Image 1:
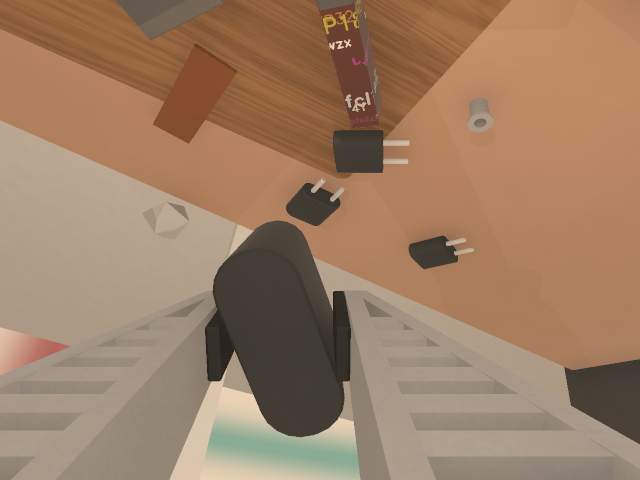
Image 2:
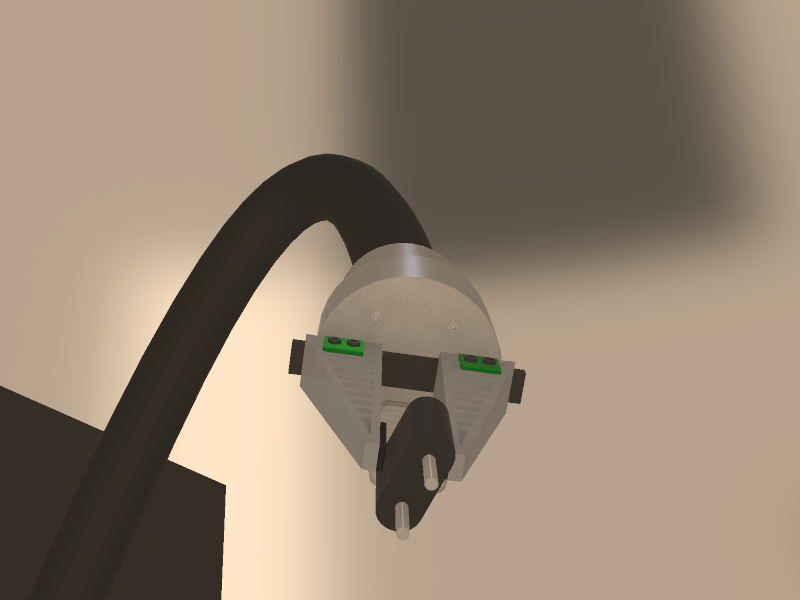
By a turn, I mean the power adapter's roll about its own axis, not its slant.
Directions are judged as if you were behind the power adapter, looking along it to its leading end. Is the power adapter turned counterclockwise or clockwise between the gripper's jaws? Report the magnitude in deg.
20 degrees counterclockwise
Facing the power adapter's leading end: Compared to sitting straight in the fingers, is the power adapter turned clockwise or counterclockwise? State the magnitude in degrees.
20 degrees clockwise
